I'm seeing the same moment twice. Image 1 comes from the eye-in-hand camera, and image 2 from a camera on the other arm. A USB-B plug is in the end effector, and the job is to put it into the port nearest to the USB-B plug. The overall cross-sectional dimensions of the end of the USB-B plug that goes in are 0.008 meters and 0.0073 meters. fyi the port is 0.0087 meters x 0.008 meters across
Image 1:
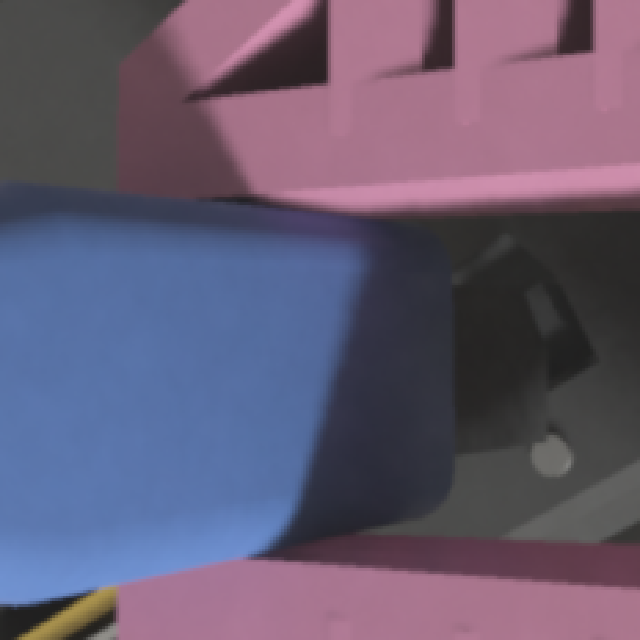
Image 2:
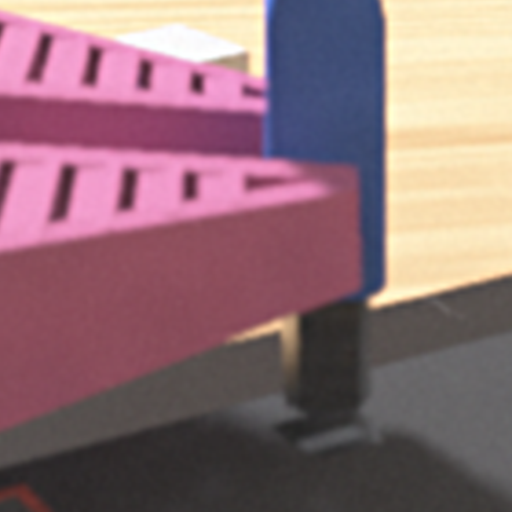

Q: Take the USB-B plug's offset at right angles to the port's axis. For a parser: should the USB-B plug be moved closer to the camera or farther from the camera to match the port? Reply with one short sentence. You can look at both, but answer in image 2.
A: It should be moved closer to the camera.
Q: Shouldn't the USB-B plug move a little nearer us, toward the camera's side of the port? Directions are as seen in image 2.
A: Yes
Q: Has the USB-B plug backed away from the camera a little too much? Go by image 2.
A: Yes
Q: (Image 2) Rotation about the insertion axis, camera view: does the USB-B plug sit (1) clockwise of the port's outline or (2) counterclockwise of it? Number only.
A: 1
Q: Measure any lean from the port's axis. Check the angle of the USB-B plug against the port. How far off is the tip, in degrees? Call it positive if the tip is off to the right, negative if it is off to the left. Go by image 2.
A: +2°
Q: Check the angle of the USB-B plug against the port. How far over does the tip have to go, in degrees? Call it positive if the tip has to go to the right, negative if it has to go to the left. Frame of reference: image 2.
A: -2°
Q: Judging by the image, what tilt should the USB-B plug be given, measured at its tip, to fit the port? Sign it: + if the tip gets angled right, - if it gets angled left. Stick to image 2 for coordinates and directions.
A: -2°
